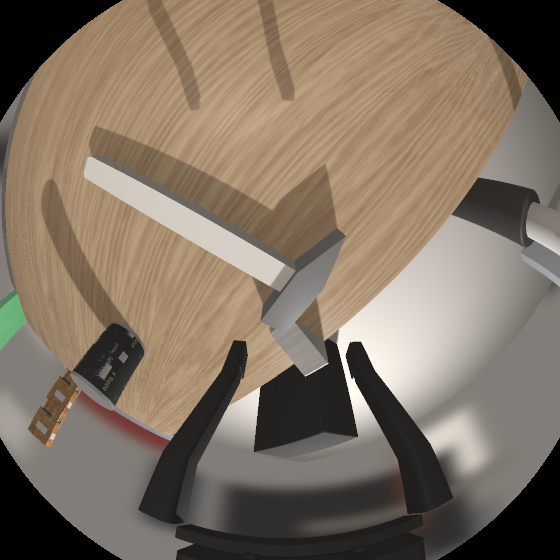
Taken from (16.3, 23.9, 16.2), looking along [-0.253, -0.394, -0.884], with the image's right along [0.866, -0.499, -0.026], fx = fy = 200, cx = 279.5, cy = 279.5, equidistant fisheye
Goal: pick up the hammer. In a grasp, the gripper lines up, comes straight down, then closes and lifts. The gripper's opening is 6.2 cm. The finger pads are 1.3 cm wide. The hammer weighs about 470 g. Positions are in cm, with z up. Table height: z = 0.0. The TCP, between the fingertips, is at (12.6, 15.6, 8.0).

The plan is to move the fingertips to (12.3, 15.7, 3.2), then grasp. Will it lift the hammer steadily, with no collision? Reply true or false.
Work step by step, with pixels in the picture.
Open fingertips: (253, 304) and (330, 305)
Their height above the table: 3.2 cm
Way in: clear.
Between the pads: nothing. They close 0.6 cm short of it.
Answer: false
